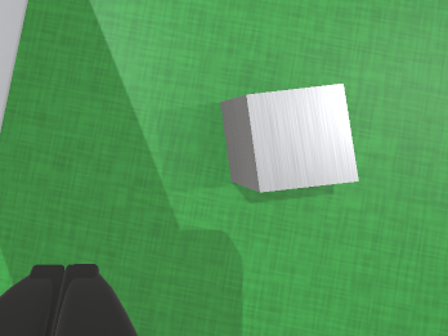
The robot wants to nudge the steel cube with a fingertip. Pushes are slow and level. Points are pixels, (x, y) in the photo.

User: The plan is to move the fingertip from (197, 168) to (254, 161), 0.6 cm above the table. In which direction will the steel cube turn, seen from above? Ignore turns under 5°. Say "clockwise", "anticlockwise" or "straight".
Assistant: anticlockwise
